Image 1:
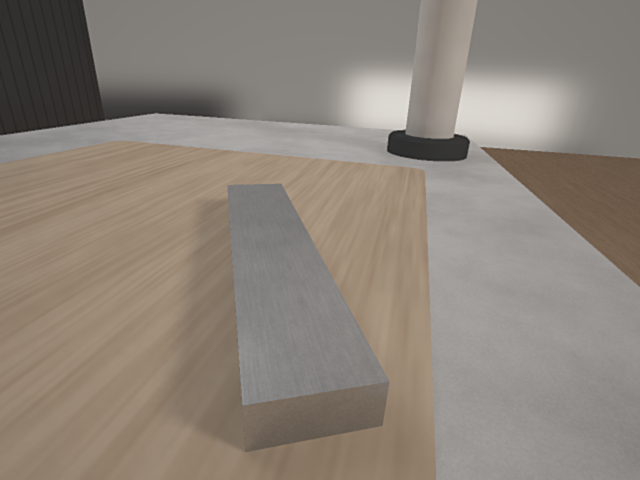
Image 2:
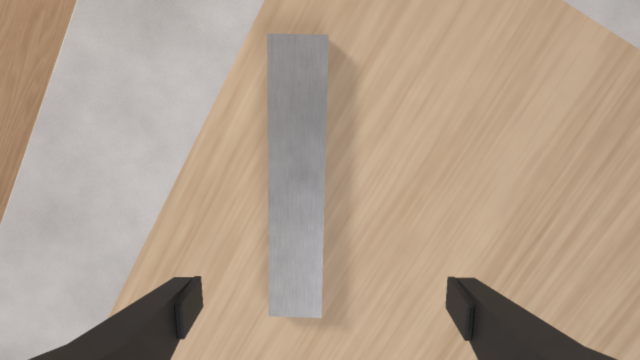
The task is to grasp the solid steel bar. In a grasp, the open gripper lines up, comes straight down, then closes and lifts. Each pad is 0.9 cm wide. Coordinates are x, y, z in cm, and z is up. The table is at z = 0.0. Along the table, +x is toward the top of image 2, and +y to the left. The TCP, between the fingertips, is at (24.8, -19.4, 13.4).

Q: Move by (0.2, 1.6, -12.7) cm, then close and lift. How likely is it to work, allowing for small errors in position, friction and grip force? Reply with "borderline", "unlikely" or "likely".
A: likely

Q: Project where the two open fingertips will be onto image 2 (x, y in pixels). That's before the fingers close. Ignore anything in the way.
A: (241, 184) and (352, 184)

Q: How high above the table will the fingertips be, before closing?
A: 0.7 cm

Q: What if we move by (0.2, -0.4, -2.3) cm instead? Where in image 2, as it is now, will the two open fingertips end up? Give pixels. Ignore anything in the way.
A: (235, 252) and (436, 253)

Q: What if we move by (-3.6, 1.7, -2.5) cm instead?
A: (182, 349) and (368, 349)

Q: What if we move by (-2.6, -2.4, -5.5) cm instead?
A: (303, 285) and (459, 285)

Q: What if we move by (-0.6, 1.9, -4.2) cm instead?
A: (188, 252) and (360, 252)

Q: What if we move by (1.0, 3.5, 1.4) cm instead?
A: (30, 280) and (313, 281)

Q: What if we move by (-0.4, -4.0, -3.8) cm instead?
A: (343, 251) and (522, 251)

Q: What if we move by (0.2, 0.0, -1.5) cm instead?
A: (217, 261) and (431, 261)
